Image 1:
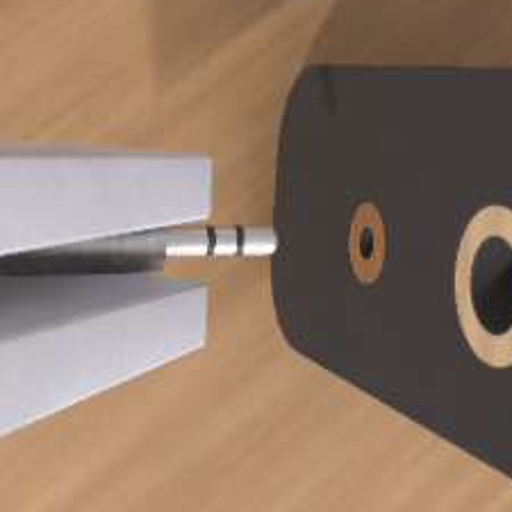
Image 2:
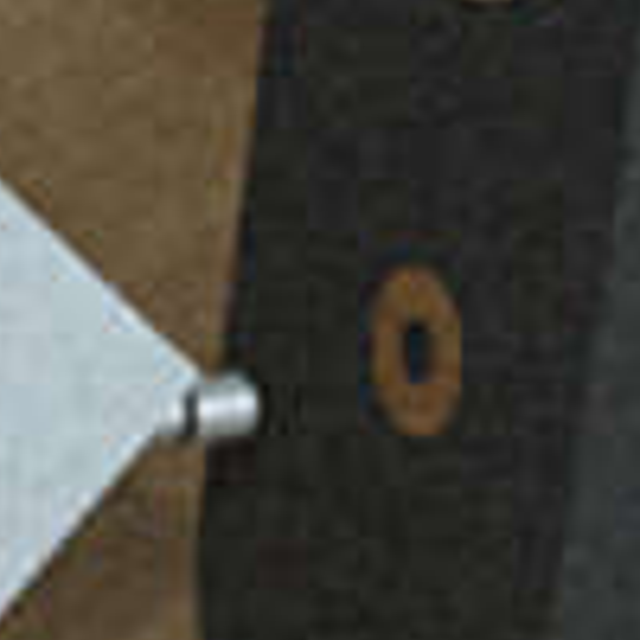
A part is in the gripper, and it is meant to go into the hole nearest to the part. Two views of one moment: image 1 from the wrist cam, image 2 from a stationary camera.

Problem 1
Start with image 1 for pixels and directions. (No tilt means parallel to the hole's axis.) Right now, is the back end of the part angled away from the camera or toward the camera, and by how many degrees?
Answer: Away from the camera, 2 degrees

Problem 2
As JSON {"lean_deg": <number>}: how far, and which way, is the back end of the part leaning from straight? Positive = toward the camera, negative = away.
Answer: {"lean_deg": -2}

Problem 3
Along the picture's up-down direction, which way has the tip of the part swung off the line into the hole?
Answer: Upward

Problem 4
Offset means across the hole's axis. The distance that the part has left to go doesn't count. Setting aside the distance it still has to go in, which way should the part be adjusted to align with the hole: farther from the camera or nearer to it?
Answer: Nearer

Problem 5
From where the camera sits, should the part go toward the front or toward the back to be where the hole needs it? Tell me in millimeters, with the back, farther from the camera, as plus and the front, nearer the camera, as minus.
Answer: -2.4 mm
